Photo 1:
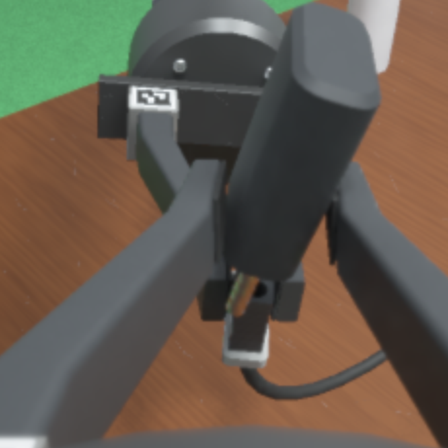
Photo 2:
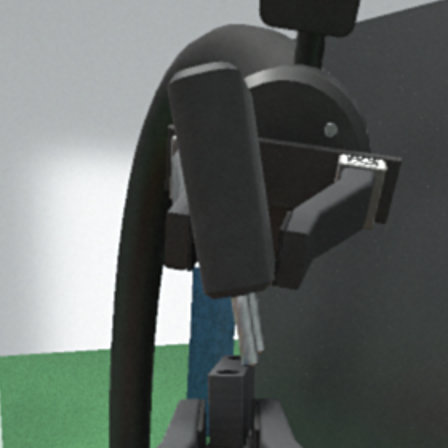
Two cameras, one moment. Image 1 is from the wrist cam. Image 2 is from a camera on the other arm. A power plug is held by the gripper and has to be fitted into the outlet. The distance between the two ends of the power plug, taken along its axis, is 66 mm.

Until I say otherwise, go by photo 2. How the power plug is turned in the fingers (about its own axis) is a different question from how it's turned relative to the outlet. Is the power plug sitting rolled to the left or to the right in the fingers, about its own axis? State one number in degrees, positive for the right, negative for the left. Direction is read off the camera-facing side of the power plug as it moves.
0.0
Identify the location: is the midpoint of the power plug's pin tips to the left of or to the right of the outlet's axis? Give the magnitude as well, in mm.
right, 6 mm
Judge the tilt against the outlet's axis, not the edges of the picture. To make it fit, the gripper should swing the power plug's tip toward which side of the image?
Left
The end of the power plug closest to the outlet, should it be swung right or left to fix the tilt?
It should be swung left.
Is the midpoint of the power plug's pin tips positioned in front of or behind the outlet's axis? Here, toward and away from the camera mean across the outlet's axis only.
behind
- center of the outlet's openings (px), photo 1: (257, 260)
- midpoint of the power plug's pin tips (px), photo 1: (236, 280)
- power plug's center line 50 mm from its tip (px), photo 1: (308, 112)
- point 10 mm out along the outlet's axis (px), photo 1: (262, 231)
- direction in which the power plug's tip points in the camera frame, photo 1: [-0.33, 0.72, 0.61]
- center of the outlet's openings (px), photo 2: (233, 364)
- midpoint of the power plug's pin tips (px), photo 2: (254, 358)
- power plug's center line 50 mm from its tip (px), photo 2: (222, 156)
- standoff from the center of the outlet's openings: 0 mm
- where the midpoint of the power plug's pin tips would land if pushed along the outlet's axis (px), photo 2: (254, 359)
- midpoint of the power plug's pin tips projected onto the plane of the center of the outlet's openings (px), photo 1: (236, 281)
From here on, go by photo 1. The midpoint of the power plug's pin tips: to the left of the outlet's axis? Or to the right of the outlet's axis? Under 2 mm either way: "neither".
left
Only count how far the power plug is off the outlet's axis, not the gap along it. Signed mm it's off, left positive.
4 mm
